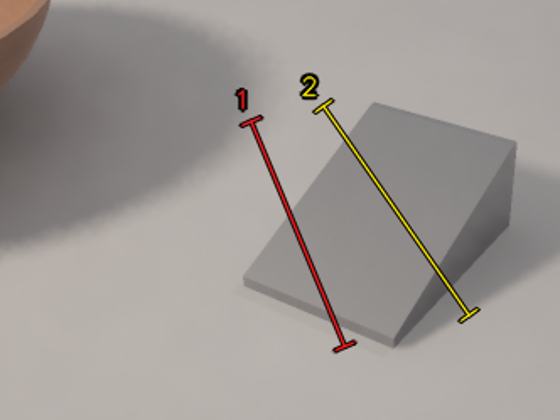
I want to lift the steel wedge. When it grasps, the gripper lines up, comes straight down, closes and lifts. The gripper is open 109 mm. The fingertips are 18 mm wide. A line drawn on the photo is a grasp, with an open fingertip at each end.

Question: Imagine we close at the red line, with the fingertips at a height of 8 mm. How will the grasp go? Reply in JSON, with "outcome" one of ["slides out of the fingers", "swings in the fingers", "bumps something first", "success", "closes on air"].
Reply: {"outcome": "slides out of the fingers"}
